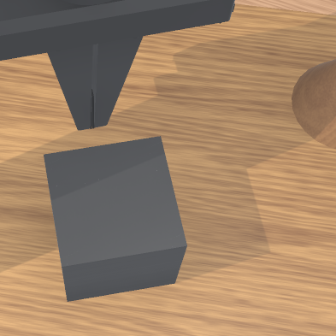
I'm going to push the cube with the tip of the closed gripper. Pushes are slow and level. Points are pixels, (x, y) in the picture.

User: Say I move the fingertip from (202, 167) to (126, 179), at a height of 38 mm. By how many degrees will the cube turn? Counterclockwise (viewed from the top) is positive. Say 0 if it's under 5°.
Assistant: 24

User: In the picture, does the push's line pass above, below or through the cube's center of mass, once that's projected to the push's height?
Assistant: Above it

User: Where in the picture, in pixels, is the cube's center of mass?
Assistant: (112, 221)

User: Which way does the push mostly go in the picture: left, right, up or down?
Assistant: left
